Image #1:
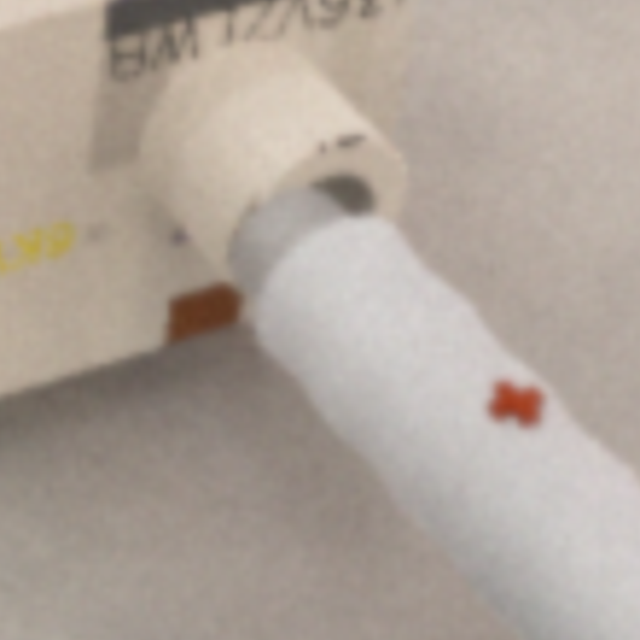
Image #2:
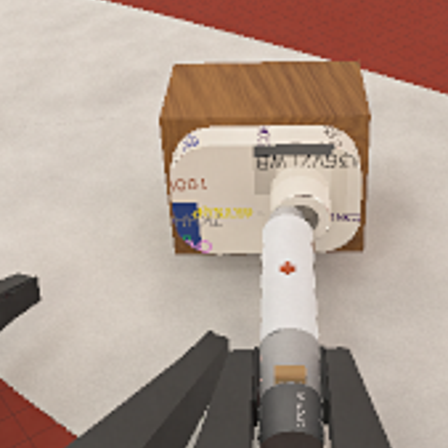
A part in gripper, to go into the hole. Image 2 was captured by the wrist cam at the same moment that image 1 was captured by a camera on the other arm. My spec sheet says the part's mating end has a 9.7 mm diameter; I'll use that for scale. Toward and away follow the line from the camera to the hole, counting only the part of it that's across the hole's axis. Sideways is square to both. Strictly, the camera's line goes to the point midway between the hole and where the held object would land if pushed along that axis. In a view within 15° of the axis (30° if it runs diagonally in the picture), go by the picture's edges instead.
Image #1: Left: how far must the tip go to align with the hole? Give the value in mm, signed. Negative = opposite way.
-2.8
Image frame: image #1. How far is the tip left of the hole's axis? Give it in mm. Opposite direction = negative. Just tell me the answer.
+2.8
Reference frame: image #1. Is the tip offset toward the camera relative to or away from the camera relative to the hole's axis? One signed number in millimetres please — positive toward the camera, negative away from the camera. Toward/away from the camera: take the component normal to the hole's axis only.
+2.6
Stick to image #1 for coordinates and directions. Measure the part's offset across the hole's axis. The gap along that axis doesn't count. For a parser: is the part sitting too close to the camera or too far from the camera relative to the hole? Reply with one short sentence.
It is too close to the camera.
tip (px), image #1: (281,236)
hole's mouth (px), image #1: (320,226)
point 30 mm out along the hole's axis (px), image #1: (553,475)
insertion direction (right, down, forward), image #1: [-0.44, -0.55, 0.71]
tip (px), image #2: (287,219)
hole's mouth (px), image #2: (300,220)
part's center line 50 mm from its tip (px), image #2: (289,353)
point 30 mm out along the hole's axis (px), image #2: (304,293)
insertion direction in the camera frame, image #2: [-0.03, -0.54, 0.84]
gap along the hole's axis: 0.1 mm
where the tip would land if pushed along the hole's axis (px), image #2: (287,219)
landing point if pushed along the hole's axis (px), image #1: (280,234)
